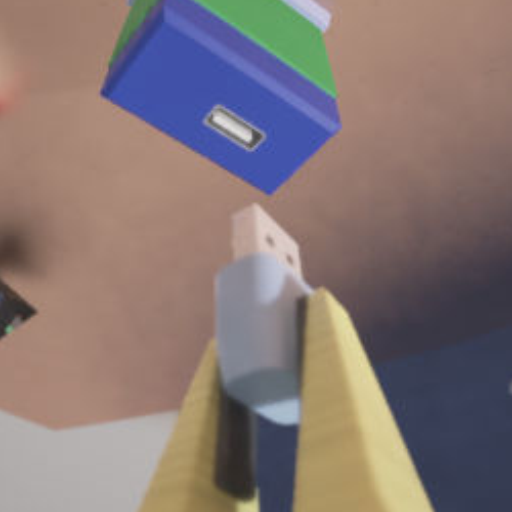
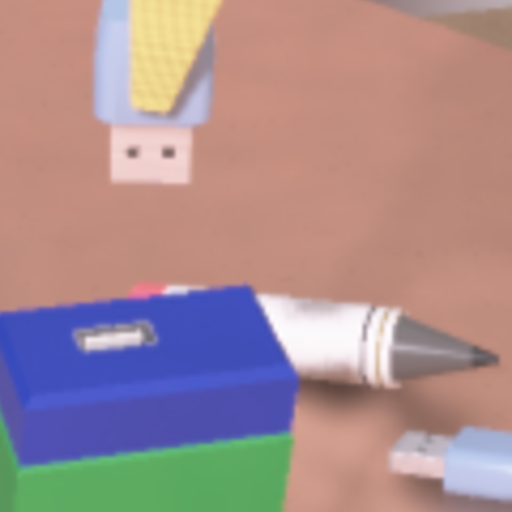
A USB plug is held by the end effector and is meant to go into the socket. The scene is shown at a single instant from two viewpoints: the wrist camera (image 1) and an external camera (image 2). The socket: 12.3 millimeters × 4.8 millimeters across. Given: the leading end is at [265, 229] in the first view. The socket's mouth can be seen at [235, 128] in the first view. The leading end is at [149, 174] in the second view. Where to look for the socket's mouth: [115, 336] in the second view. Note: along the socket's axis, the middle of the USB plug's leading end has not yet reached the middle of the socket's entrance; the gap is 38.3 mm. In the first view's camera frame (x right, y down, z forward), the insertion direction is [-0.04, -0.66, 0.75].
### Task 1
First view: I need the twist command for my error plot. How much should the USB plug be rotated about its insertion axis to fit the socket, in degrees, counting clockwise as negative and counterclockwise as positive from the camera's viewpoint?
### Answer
16°

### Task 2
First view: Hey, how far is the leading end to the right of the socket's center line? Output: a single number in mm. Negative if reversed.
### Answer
5.3

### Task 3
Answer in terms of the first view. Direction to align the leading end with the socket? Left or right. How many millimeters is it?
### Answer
5.3 mm left

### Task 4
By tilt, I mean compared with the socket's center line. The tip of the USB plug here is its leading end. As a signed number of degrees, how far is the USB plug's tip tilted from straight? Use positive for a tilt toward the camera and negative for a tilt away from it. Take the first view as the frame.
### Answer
+2°

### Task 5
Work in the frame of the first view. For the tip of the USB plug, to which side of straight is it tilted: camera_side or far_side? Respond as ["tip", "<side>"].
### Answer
["tip", "camera_side"]

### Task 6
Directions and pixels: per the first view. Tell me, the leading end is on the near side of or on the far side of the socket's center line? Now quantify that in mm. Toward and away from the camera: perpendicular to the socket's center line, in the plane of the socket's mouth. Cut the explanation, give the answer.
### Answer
6.8 mm to the near side

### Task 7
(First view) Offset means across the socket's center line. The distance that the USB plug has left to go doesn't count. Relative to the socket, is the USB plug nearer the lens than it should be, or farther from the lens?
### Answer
Nearer
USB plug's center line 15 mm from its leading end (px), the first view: [272, 306]
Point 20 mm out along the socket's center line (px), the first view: [234, 188]
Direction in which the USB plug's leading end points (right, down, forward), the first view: [-0.08, -0.68, 0.73]
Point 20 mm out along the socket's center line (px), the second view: [124, 238]
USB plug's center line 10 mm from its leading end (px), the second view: [151, 120]
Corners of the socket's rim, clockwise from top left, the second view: [75, 331], [146, 323], [155, 341], [83, 349]
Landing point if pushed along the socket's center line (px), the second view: [130, 369]
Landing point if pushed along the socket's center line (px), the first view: [260, 101]
